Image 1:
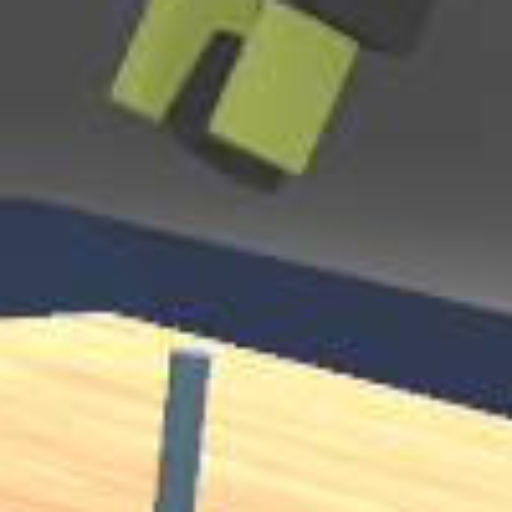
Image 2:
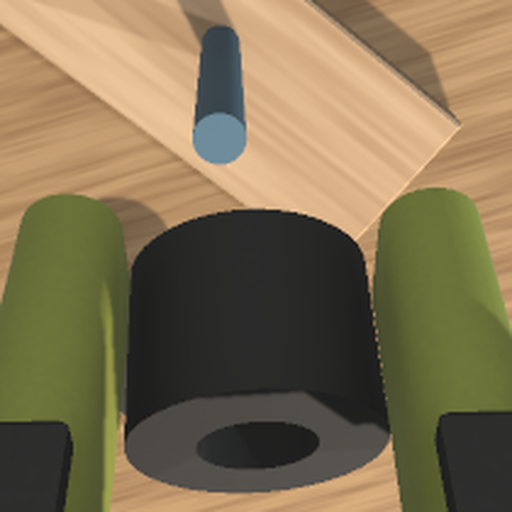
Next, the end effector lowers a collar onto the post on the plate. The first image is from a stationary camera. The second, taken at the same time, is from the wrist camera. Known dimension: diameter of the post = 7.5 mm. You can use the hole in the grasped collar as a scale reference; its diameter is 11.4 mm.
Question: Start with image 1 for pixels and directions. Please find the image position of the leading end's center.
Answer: [217, 156]
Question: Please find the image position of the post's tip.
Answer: [191, 350]
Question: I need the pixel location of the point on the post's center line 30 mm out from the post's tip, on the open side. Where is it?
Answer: [208, 184]
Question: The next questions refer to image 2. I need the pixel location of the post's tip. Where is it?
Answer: [219, 139]
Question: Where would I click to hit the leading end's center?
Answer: [248, 275]
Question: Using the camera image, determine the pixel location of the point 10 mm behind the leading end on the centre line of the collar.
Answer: [253, 363]
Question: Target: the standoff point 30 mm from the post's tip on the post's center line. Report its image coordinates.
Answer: [218, 230]
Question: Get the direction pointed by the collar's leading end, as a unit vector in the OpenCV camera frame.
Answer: [-0.06, -0.77, 0.63]
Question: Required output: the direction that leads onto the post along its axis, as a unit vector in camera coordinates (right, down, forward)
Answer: [-0.04, -0.33, 0.94]
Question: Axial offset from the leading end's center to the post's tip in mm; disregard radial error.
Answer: 35 mm
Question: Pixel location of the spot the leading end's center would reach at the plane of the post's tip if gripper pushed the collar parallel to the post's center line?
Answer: [242, 160]
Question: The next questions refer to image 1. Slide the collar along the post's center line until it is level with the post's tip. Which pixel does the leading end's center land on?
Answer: [197, 347]
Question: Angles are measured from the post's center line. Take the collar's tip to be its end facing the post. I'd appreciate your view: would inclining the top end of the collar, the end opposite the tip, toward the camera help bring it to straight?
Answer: Yes
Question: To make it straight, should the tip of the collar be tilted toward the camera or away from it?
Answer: The tip should be tilted 19° away from the camera.
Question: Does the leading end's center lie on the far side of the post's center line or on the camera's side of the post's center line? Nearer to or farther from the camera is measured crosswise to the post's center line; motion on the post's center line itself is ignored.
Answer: Far side
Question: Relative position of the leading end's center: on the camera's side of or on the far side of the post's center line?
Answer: Far side
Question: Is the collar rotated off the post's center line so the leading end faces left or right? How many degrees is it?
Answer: 25 degrees left
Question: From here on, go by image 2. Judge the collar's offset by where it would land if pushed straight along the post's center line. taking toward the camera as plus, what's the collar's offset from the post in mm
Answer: -3 mm
